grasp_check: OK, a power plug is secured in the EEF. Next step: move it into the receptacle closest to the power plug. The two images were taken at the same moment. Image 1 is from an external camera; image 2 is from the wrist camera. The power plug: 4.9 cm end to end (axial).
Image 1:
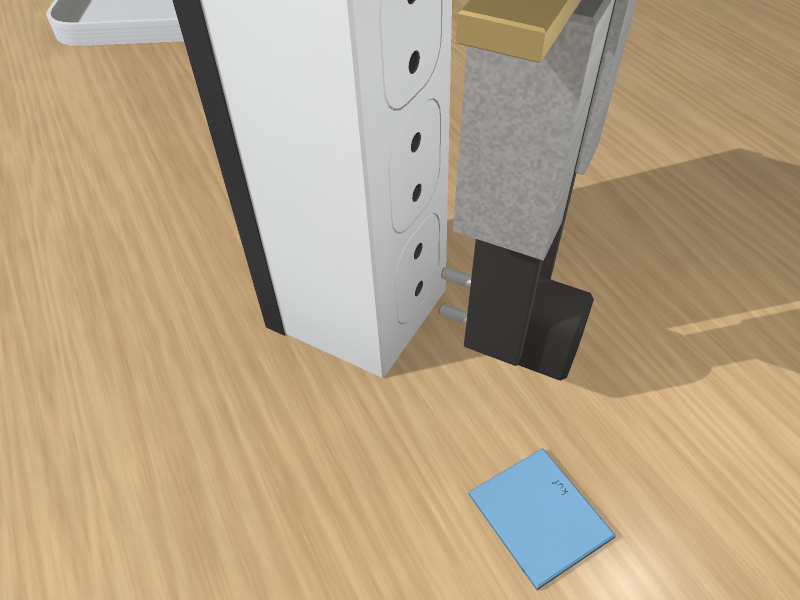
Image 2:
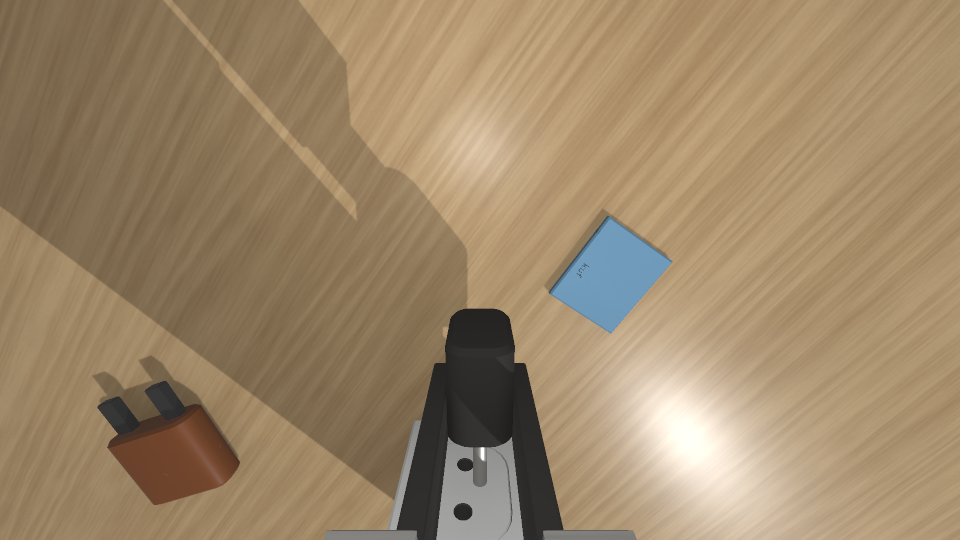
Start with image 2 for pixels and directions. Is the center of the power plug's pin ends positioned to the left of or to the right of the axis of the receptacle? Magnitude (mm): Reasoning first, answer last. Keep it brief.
Leading end at (480, 459), receptacle at (464, 486)
Gap along the axis ≈ 11.6 mm
Pushed straight in, it lands at (477, 486)
Its miss has a component of 13.3 px to the right
Scale that way ≈ 2.89 px/mm
Offset = 13.3 / 2.89 = 4.6 mm
Answer: right, 4.6 mm

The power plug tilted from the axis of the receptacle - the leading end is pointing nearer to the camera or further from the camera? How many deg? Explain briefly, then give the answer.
If it were straight, the power plug would be seen about 46° from end-on
It's seen about 48° from end-on
Its rear end leans 48 - 46 = 2° further from the camera, so its leading end points nearer to the camera
Answer: nearer, 2°
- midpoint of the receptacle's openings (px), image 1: (418, 270)
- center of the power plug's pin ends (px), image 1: (441, 290)
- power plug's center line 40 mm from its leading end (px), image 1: (553, 330)
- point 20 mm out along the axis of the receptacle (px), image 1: (469, 289)
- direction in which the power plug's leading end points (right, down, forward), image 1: [-0.90, -0.33, 0.28]
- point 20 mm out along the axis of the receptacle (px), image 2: (467, 439)
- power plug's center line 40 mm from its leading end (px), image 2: (480, 352)
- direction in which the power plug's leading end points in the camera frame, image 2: [0.00, 0.96, 0.27]
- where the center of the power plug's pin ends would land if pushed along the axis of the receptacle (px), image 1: (412, 279)
